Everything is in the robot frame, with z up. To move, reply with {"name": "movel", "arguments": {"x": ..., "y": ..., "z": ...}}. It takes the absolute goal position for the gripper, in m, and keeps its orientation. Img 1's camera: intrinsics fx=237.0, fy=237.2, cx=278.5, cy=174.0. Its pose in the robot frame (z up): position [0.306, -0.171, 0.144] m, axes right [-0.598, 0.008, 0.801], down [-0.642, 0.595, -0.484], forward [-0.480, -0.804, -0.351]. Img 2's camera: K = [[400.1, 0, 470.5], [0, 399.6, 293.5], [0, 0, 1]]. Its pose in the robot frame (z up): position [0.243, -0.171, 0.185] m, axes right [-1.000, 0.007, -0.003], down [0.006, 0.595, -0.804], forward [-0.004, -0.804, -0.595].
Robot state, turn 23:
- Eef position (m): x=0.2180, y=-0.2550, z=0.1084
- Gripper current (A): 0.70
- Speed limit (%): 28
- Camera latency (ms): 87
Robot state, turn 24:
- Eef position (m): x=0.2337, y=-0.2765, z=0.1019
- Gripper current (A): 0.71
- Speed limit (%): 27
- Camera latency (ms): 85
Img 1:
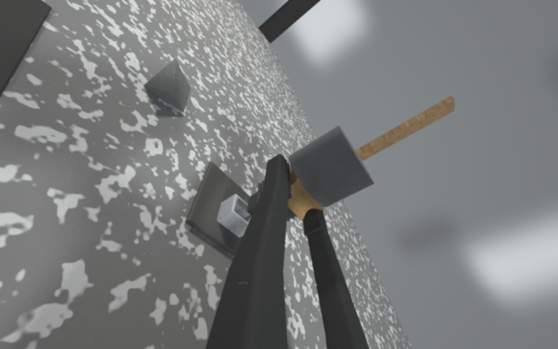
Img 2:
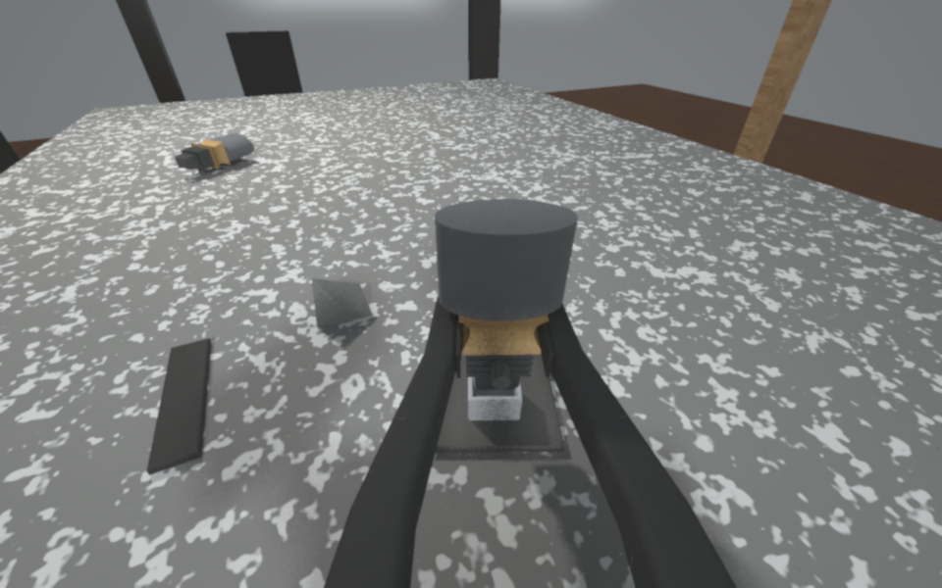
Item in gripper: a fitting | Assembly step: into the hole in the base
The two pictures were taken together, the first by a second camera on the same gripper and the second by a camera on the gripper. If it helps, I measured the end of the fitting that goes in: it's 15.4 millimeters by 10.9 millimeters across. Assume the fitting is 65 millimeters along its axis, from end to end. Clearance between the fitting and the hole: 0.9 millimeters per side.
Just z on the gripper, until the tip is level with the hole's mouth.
{"name": "movel", "arguments": {"x": 0.2337, "y": -0.2765, "z": 0.0939}}
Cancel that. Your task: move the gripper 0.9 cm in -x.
{"name": "movel", "arguments": {"x": 0.2247, "y": -0.2765, "z": 0.1019}}
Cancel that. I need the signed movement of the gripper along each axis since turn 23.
x=0.0157, y=-0.0215, z=-0.0065
